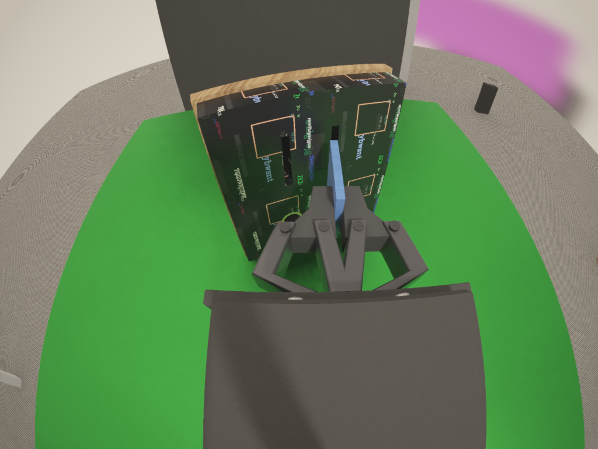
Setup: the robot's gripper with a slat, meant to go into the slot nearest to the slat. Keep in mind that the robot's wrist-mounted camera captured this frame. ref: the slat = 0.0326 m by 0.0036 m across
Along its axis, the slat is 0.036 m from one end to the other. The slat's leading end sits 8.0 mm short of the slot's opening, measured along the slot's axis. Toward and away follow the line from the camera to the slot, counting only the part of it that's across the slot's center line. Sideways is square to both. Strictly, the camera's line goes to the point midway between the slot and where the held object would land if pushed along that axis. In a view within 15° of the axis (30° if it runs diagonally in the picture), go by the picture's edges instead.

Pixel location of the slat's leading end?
(331,163)

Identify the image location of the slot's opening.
(333,151)

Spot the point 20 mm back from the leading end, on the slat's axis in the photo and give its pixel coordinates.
(334,193)

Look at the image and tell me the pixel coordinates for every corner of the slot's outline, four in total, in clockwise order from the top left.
(331,126), (339,125), (335,172), (328,174)

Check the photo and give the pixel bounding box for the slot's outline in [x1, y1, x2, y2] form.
[328, 125, 339, 174]

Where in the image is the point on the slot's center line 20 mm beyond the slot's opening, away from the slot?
(350,173)

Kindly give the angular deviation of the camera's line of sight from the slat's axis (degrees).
45

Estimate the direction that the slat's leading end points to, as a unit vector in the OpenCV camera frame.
[0.01, -0.85, 0.52]

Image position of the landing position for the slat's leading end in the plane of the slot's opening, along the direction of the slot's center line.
(325,154)

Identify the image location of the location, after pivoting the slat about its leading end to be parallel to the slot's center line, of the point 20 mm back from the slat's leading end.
(349,188)

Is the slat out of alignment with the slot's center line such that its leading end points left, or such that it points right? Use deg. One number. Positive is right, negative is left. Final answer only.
20

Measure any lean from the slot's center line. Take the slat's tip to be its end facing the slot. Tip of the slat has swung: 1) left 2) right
2

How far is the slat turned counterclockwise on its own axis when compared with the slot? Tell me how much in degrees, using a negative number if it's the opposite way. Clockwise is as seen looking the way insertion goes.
1
